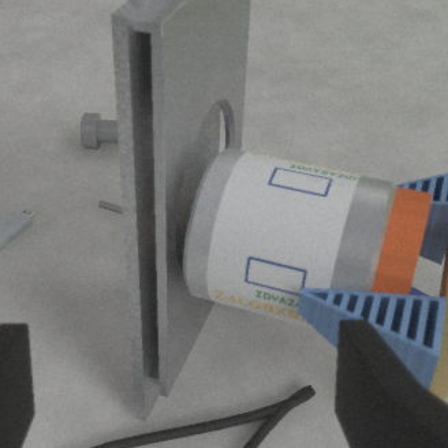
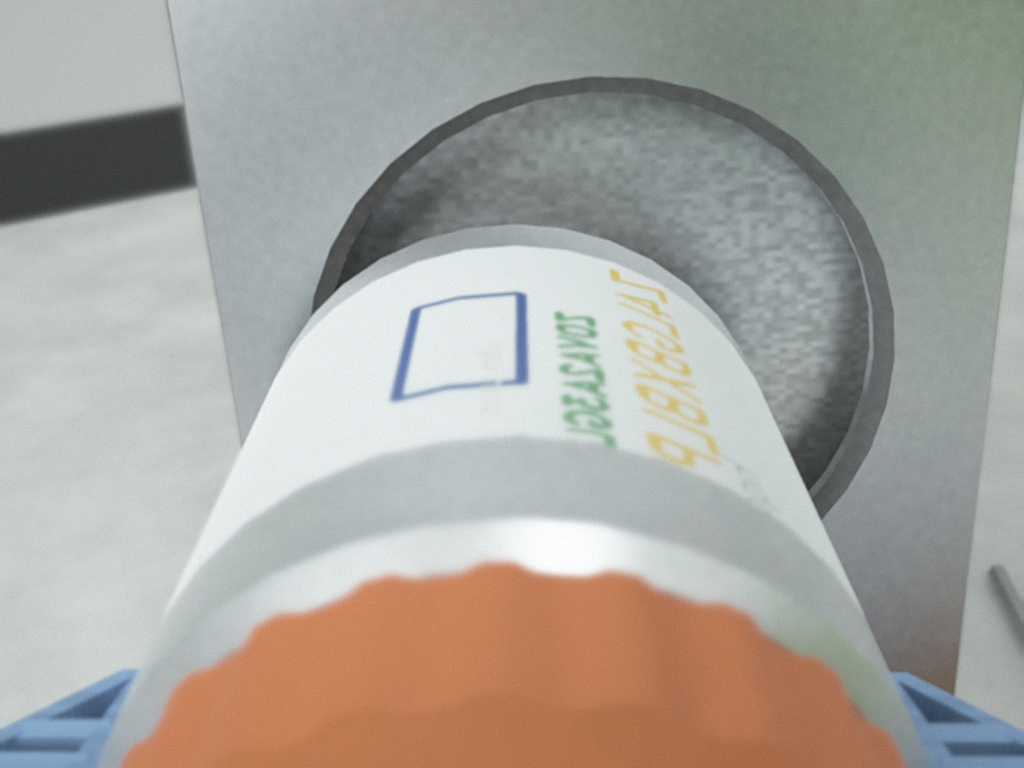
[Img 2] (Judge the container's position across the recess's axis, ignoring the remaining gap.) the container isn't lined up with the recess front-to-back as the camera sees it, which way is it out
back, away from the camera
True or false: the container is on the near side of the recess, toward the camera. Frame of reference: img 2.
False
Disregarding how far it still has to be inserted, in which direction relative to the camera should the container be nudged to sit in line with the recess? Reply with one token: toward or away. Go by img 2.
toward
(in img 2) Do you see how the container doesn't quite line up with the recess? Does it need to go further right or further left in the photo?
It needs to go further right.
